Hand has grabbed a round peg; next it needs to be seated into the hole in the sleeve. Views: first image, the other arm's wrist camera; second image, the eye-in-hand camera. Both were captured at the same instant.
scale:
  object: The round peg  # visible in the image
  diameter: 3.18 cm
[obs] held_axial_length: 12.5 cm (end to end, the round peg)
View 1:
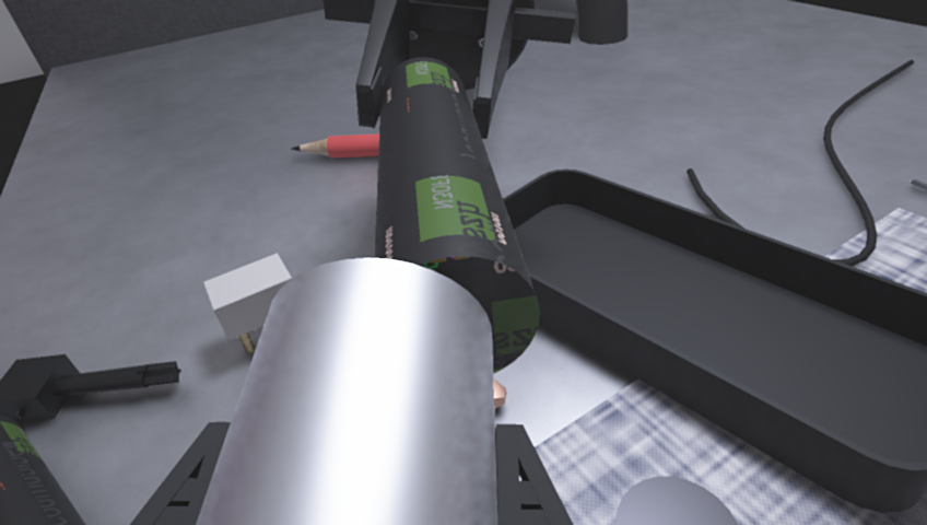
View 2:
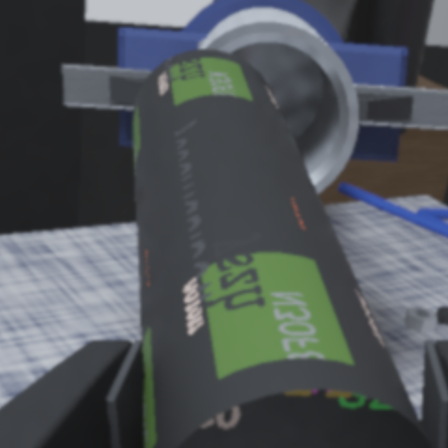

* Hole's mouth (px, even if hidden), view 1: (381, 337)
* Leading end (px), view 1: (457, 325)
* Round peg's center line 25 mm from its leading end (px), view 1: (446, 251)
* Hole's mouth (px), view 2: (269, 118)
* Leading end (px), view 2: (206, 124)
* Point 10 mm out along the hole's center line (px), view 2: (270, 126)
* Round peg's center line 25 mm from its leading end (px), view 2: (216, 166)
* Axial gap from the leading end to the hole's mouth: 0.40 cm
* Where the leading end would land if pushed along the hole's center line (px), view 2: (207, 121)
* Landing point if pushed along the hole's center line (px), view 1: (456, 342)
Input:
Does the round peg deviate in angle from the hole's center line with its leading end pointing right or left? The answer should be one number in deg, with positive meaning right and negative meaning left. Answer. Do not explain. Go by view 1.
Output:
+5.8
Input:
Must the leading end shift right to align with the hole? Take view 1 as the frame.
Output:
No
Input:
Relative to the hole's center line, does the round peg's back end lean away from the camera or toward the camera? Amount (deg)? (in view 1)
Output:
10.0° away
